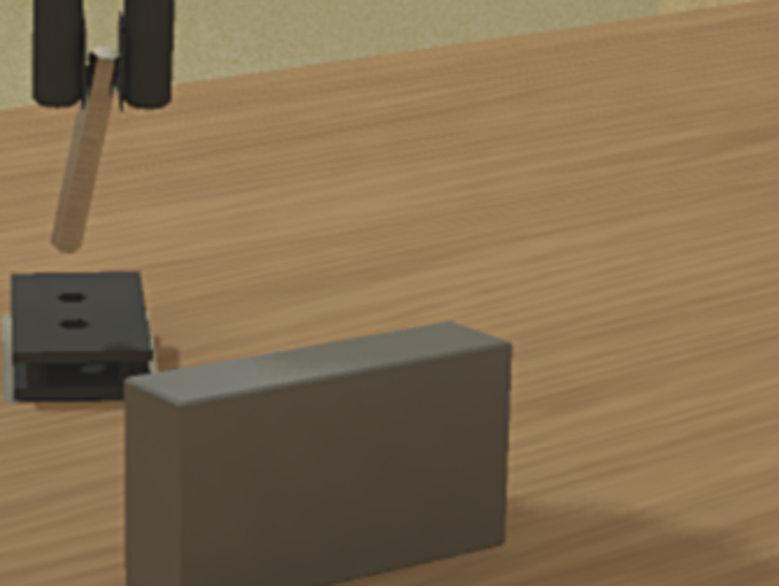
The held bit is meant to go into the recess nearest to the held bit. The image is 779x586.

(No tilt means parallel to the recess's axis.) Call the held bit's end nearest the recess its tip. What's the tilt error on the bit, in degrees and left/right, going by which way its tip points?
11° left
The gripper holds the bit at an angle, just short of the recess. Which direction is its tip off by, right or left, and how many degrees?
Left, 11 degrees
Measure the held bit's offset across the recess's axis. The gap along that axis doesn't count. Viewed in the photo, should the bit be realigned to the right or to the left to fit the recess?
Right
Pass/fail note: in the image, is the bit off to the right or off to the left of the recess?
Off to the left
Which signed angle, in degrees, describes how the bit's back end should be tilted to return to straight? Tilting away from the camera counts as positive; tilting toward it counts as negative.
+11°
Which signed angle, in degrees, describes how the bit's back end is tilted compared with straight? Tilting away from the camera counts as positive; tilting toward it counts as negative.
-11°
